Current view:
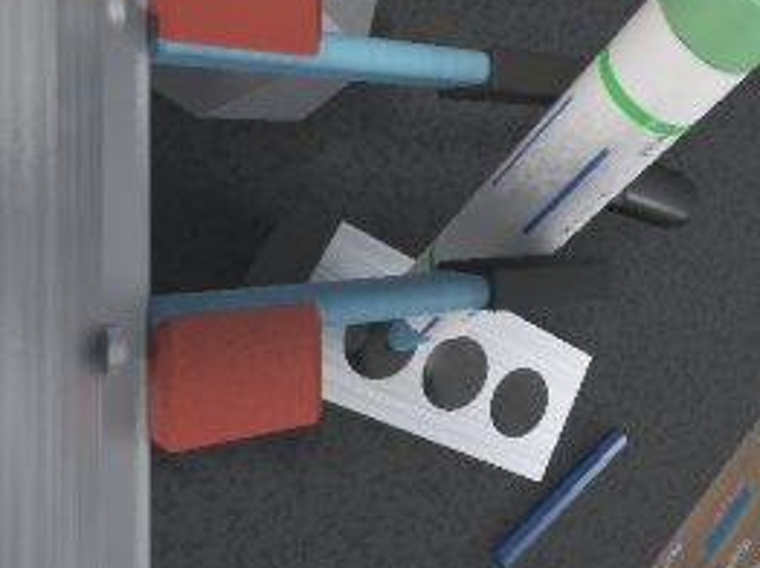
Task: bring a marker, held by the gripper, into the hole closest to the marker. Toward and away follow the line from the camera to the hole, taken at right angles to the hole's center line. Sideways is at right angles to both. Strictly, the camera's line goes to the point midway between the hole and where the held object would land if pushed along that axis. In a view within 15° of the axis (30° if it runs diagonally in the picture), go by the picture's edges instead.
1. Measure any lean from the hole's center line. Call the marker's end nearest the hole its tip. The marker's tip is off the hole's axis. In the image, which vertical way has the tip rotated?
Down
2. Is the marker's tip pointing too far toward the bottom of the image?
Yes
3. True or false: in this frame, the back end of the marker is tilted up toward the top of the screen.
True
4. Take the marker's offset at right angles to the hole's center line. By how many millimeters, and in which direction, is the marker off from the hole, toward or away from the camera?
1.4 mm away from the camera
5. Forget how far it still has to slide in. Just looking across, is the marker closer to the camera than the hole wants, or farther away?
farther away
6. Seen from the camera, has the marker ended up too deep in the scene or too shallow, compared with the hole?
Too deep
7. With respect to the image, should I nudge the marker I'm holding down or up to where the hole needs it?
up
